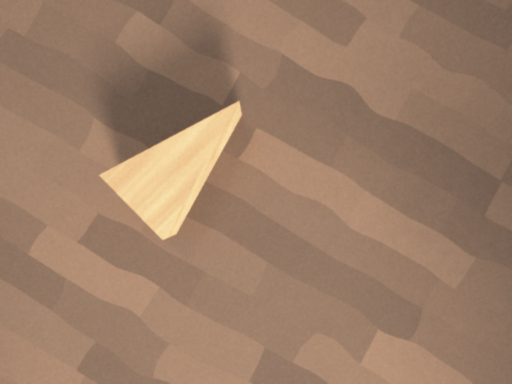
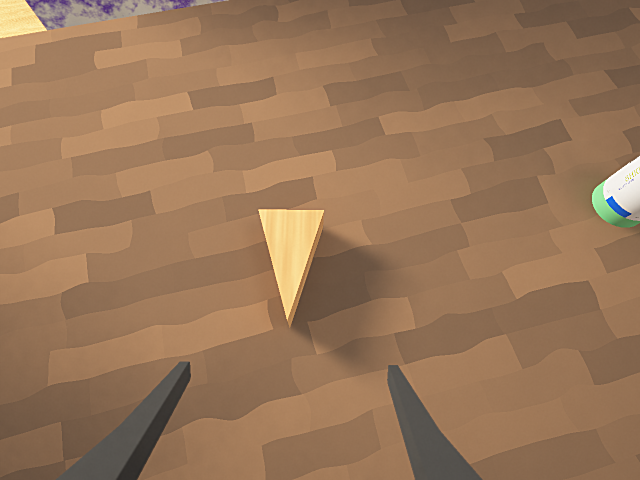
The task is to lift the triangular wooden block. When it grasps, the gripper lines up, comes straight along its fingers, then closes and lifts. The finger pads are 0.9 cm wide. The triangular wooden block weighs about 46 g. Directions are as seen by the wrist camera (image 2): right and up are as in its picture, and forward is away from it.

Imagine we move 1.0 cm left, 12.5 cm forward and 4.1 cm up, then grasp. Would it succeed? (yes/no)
no
